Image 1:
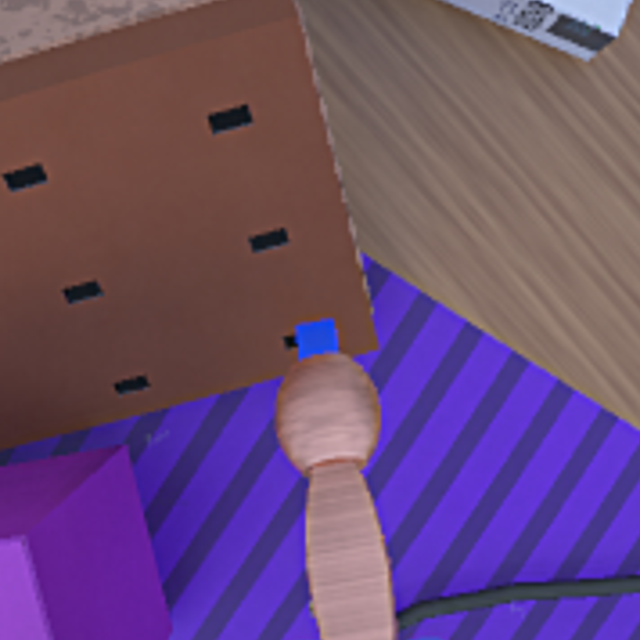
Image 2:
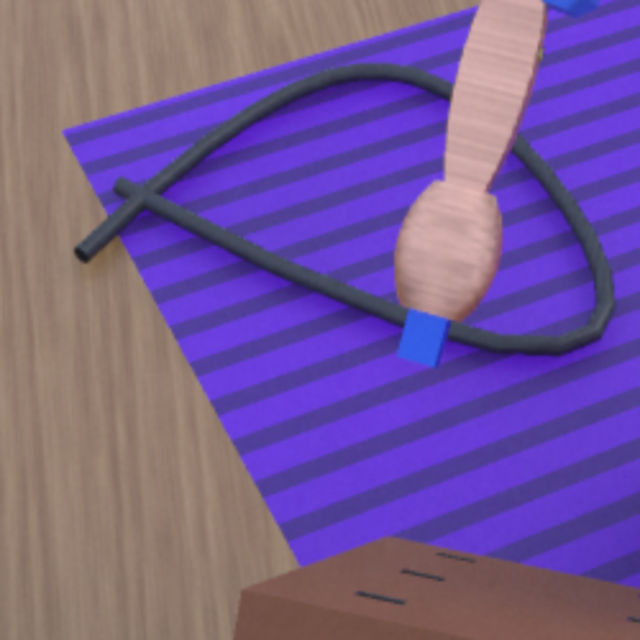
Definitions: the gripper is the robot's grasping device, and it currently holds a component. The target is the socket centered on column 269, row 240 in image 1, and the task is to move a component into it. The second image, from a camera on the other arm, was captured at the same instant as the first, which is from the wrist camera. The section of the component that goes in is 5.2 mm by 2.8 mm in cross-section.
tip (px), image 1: (315, 328)
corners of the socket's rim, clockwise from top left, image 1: (249, 238), (284, 228), (289, 243), (254, 253)
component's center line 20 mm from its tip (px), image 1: (332, 448)
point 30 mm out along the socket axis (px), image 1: (303, 383)
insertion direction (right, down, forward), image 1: [-0.22, -0.64, 0.74]
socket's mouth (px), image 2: (423, 575)
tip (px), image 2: (417, 362)
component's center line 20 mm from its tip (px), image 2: (458, 212)
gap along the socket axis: 0.0290 m
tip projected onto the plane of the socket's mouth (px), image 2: (378, 576)
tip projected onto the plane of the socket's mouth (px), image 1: (280, 190)
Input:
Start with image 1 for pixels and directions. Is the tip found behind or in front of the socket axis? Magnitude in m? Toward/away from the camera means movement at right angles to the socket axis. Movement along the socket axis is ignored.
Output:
0.0101 m in front
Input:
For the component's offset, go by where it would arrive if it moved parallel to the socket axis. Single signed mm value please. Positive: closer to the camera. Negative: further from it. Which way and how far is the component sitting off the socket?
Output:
10.1
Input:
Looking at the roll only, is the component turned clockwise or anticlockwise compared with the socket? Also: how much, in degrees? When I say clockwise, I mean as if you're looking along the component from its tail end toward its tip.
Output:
Hard to tell from this view: somewhere between 34 deg clockwise and 3 deg anticlockwise. I'd look again from closer, or from another side.
